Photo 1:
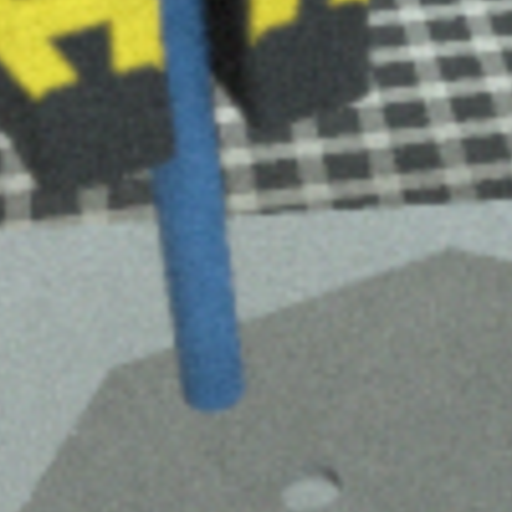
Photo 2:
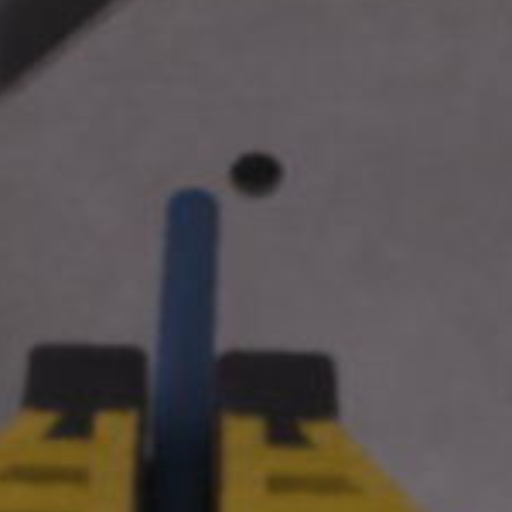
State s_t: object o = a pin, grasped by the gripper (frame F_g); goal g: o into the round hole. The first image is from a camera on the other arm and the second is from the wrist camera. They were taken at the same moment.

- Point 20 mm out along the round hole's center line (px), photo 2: (256, 312)

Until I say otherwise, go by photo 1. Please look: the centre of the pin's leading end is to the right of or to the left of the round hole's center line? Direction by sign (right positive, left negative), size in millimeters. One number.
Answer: -6.2

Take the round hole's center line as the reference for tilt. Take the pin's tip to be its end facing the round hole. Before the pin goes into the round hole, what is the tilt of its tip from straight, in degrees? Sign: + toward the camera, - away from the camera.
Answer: -2.1°

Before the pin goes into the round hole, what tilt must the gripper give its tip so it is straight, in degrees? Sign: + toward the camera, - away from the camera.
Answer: +2.1°
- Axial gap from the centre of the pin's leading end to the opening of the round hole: 10.8 mm
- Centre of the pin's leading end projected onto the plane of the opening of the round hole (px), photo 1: (226, 485)
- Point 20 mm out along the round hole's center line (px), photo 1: (292, 300)
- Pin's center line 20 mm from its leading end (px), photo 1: (187, 188)
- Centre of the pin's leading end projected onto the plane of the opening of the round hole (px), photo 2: (196, 140)
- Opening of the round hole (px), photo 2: (256, 175)
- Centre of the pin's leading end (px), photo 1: (213, 388)
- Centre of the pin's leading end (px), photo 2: (193, 209)
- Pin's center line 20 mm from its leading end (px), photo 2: (184, 366)
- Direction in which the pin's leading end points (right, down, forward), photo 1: [-0.07, 0.75, 0.66]

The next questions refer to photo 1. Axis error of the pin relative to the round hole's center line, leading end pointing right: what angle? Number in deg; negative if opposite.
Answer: -0.2
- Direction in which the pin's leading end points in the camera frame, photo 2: [0.05, -0.68, 0.73]
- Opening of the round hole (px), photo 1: (309, 487)
